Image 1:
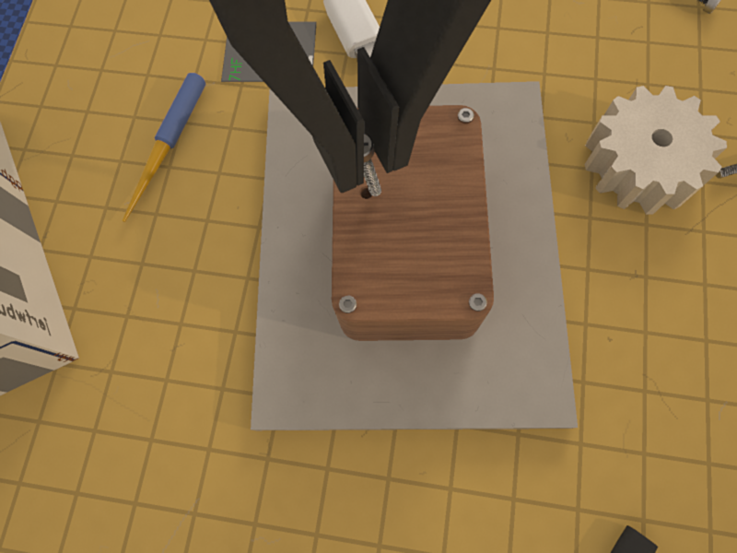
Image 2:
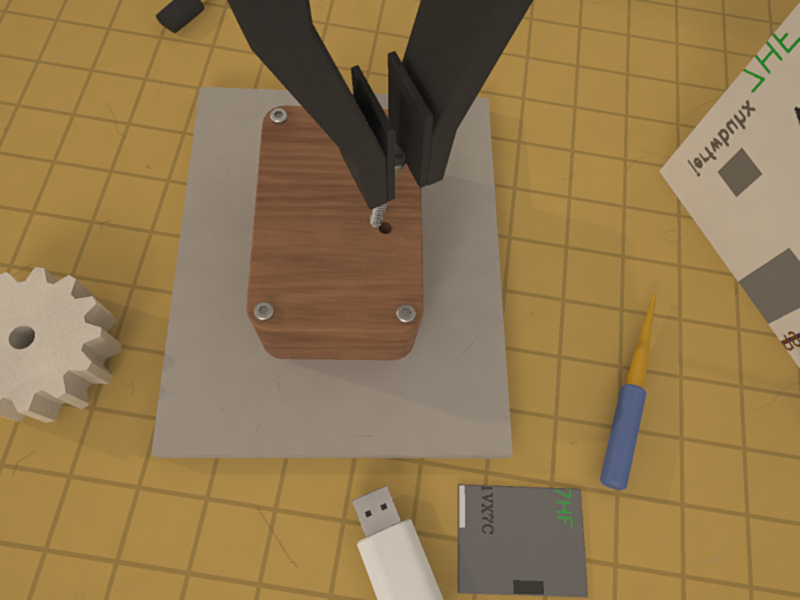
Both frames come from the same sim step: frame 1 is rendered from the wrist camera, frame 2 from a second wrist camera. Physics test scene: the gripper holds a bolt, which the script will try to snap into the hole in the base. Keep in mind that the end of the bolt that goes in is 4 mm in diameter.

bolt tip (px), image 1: (375, 191)
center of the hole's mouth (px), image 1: (366, 192)
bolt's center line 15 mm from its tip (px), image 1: (369, 172)
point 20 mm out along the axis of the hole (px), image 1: (363, 164)
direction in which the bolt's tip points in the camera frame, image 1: [0.15, 0.25, 0.96]
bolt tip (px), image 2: (375, 221)
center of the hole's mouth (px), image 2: (385, 227)
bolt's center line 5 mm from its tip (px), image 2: (377, 213)
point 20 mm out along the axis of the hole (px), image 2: (388, 194)
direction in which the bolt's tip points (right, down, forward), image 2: [-0.17, 0.40, 0.90]
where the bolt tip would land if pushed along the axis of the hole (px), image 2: (375, 225)
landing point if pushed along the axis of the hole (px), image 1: (375, 194)
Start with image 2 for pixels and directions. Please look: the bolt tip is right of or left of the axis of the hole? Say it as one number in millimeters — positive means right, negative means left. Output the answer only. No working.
-3.3
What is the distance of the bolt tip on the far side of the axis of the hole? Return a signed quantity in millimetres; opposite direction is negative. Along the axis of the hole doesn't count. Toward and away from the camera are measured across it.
+0.3
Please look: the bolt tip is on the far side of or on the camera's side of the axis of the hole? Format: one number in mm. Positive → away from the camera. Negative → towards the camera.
+0.3
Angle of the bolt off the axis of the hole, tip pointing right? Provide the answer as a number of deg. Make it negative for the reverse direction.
-6
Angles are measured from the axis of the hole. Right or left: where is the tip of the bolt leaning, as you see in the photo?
left
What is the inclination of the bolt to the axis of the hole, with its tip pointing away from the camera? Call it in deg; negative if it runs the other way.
-3
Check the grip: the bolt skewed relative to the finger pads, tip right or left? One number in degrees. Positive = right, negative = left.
-10
